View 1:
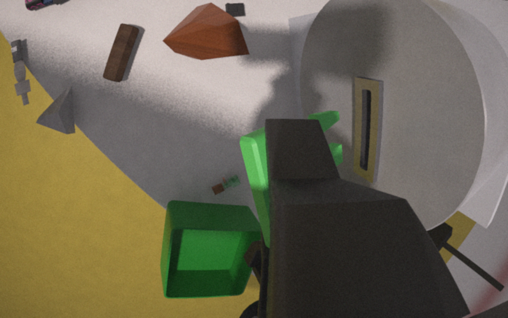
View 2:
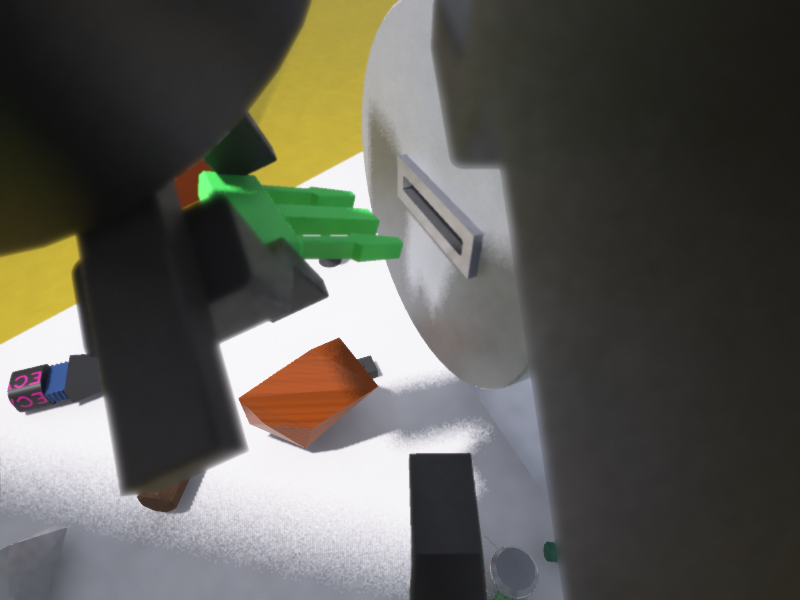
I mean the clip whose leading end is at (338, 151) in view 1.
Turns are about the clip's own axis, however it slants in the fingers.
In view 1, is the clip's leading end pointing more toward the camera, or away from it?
away
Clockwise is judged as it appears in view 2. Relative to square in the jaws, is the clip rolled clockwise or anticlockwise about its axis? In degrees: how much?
anticlockwise, 27 degrees
